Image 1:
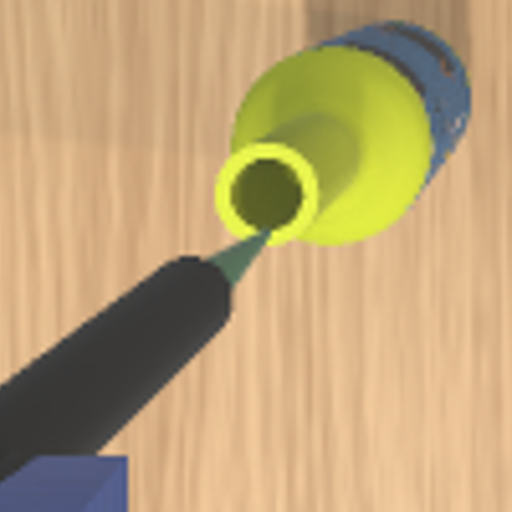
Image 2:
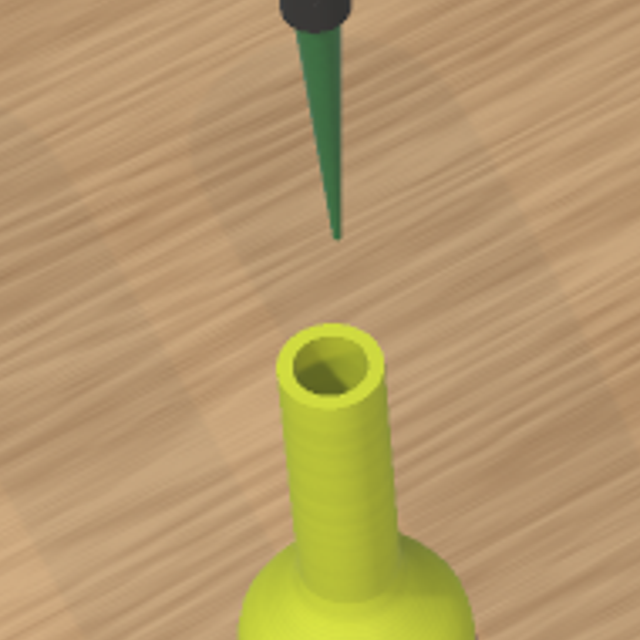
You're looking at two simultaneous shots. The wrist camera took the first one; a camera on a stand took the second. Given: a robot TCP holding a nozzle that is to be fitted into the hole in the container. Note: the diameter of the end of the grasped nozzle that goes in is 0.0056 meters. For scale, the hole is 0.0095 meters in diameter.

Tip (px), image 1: [267, 233]
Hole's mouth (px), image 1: [266, 194]
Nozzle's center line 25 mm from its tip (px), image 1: [223, 270]
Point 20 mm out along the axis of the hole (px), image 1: [237, 217]
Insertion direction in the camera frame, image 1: [-0.02, -0.04, 1.00]
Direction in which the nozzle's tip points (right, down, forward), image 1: [-0.02, -0.04, 1.00]
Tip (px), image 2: [337, 236]
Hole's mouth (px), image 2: [330, 365]
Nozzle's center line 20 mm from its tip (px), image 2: [327, 126]
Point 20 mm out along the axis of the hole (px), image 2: [320, 263]
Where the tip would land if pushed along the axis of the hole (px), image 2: [351, 395]
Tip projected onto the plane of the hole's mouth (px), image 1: [309, 196]
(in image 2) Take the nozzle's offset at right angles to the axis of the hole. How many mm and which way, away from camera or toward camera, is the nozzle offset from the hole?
5.0 mm toward the camera.
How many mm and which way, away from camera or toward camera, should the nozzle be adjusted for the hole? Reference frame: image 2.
5.0 mm away from the camera.
